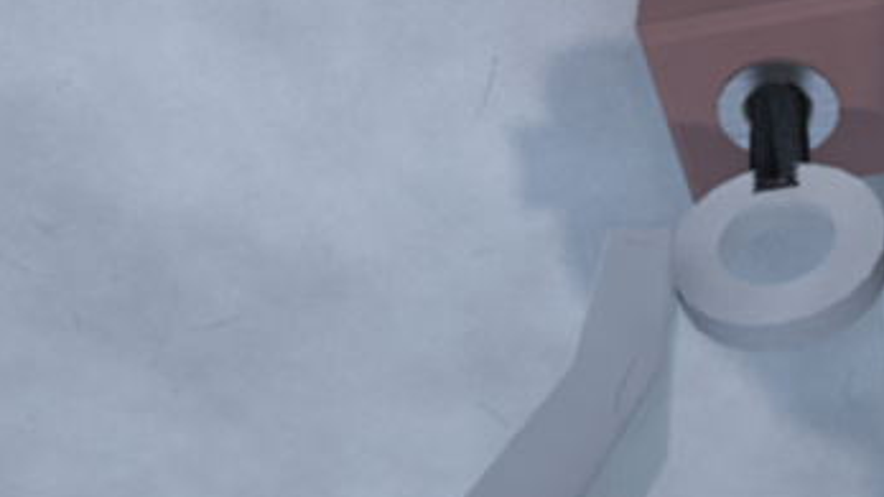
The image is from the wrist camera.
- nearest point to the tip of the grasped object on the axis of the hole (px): (778, 111)
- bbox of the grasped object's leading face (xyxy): [750, 78, 807, 123]
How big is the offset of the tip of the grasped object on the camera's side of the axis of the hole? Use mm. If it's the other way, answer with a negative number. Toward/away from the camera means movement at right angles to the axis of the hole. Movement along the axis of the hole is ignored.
+1.8
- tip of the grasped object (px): (779, 101)
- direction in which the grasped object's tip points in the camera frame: [0.03, -0.56, 0.83]
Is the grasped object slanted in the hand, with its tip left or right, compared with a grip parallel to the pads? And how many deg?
0 deg
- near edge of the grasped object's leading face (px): (778, 78)
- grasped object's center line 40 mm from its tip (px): (781, 328)
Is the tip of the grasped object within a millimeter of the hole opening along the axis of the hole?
yes
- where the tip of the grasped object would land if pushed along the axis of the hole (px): (779, 100)
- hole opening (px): (778, 110)
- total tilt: 0 deg
